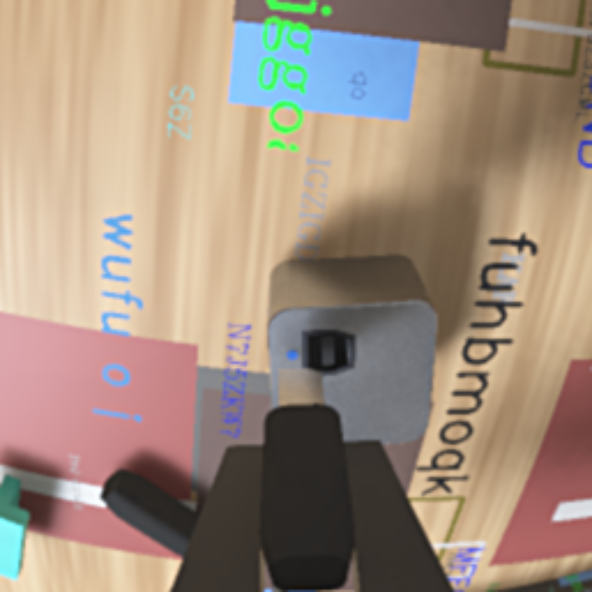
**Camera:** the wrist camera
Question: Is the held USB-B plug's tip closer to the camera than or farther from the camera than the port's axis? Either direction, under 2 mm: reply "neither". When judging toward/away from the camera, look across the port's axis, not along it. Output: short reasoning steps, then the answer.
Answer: Leading end at [300, 385], port at [328, 353]
Gap along the axis ≈ 7.9 mm
Pushed straight in, it lands at [299, 361]
Its miss has a component of 5.8 px farther from the camera
Scale that way ≈ 4.36 px/mm
Offset = 5.8 / 4.36 = 1.3 mm
Answer: neither

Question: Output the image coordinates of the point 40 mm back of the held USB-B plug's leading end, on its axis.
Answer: [308, 561]

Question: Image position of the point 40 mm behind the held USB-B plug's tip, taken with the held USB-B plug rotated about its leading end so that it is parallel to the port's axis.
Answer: [308, 561]

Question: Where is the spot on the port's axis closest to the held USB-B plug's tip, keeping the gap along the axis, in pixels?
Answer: [331, 376]
